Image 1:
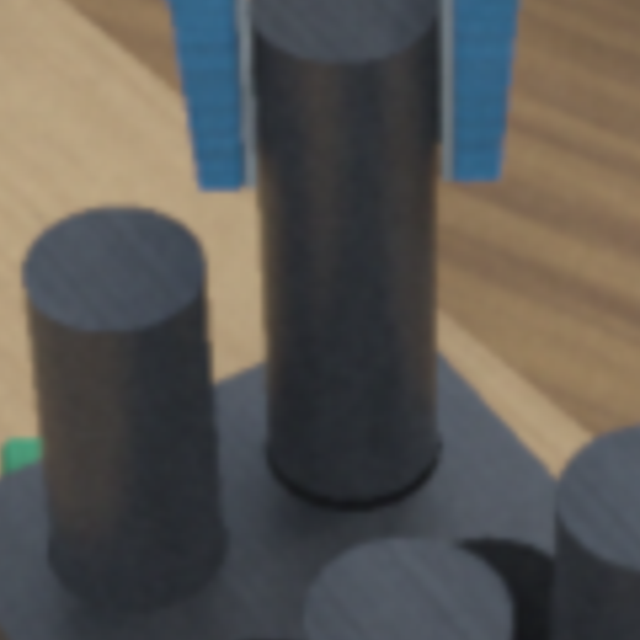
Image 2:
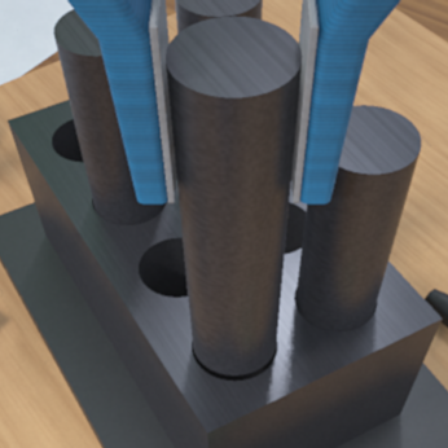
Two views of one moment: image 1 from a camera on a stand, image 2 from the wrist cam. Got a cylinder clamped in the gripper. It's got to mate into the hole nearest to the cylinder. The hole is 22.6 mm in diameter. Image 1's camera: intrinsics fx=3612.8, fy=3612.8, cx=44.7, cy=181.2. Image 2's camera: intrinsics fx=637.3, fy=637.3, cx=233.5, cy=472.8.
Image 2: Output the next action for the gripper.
It's lined up and straight, so push it straight in.
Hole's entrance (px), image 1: (352, 447)
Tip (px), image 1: (352, 437)
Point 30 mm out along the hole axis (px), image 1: (348, 276)
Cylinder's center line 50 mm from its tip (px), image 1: (346, 141)
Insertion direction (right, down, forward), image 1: [0.07, 0.75, 0.66]
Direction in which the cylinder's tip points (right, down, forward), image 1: [0.07, 0.75, 0.66]
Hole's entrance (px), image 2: (234, 345)
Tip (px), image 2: (234, 340)
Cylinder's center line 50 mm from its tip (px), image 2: (234, 171)
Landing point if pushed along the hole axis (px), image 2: (234, 345)
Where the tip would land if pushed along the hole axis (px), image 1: (352, 447)
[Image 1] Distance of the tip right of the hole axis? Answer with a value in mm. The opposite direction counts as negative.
0
